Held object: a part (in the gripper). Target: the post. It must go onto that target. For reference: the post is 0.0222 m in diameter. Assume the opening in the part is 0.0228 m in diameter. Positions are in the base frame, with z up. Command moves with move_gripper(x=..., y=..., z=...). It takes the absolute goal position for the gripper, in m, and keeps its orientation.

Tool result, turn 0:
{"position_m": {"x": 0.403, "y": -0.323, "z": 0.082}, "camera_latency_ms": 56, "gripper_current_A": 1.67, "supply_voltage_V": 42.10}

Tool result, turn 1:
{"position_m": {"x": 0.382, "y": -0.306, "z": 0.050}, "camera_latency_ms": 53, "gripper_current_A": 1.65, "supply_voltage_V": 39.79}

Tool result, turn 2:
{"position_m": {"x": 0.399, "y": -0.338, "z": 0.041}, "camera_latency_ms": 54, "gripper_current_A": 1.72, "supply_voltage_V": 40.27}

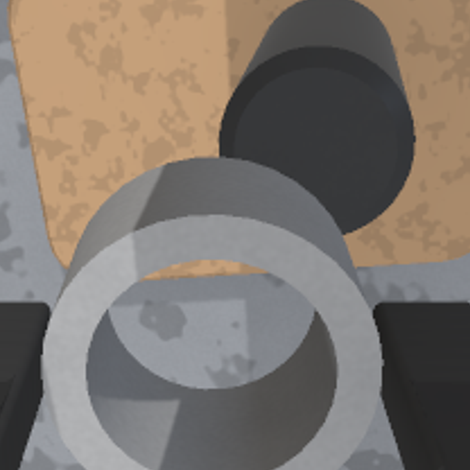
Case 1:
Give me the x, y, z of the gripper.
{"x": 0.399, "y": -0.338, "z": 0.041}
